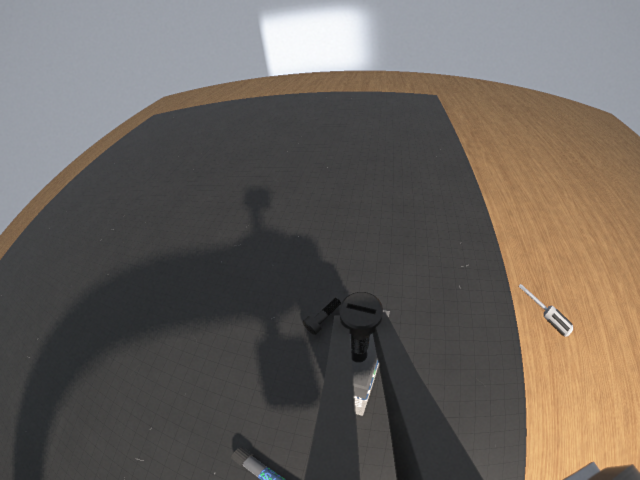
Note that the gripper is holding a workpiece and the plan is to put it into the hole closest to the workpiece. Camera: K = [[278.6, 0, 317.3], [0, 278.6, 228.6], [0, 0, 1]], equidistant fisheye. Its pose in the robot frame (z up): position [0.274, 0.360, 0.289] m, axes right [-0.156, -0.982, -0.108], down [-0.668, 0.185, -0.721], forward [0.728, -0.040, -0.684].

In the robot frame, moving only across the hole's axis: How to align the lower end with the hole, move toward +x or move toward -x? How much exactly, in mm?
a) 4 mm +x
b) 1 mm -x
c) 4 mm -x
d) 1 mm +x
b
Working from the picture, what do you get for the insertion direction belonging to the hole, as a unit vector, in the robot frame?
[0.00, 0.00, -1.00]
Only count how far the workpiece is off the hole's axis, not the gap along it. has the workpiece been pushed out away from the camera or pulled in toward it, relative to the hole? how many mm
pushed out away from the camera, 1 mm
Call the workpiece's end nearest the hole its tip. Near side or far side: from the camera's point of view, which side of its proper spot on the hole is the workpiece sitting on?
Far side
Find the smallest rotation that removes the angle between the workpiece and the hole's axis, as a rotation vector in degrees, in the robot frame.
[0, 0, 0]
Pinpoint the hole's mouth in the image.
(358, 354)
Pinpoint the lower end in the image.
(359, 346)
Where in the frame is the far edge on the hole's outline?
(359, 346)
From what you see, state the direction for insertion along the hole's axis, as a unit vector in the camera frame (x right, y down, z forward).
[0.11, 0.72, 0.68]
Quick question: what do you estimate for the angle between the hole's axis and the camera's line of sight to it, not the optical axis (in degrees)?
20.4°
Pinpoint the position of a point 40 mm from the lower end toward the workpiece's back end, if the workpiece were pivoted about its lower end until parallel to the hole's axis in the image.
(361, 312)
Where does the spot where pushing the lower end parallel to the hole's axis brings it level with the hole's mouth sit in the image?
(359, 352)
